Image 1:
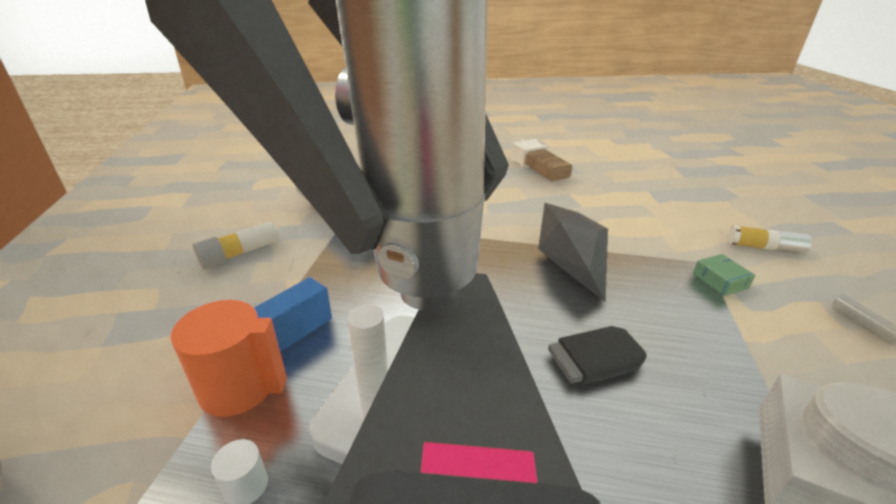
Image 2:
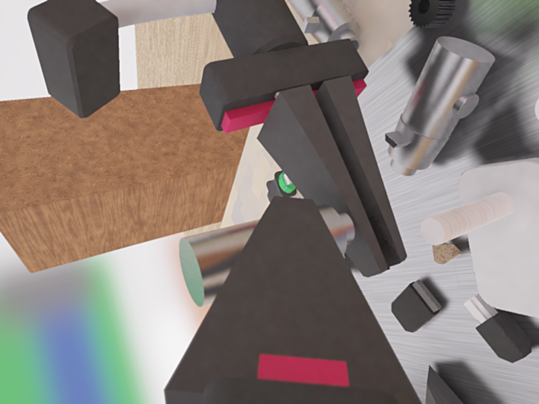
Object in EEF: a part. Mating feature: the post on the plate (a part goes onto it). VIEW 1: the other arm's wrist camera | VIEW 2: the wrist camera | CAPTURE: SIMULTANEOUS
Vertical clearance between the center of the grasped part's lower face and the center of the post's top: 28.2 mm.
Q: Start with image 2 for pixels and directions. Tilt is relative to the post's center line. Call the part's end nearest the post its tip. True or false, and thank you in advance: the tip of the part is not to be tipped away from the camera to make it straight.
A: True

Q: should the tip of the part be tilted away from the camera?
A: no

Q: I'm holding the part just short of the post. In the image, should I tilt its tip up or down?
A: Up

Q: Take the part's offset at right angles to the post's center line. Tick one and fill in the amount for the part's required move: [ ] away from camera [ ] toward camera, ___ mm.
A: Toward camera, 26.8 mm

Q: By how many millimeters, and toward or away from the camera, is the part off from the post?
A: 26.8 mm away from the camera.
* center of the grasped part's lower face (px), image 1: (429,291)
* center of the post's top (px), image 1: (365,315)
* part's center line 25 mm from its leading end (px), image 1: (425,220)
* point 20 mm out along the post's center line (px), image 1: (361,272)
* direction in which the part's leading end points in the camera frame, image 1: [0.02, 0.81, 0.58]
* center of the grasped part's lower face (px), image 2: (343,227)
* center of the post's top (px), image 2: (432,231)
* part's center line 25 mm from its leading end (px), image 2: (302,239)
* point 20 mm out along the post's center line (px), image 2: (402,243)
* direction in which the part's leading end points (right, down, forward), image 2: [0.86, -0.19, 0.48]
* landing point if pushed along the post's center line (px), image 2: (383,214)
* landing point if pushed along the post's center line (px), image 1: (429,356)

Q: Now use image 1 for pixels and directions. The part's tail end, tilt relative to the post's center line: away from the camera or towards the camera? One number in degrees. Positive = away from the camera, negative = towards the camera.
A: -1
